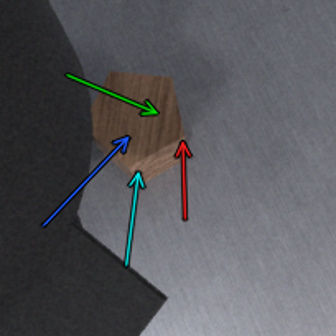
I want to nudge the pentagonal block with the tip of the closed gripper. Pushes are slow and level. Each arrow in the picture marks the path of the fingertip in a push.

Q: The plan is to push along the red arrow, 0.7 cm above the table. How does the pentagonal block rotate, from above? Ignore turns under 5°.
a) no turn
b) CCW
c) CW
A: b
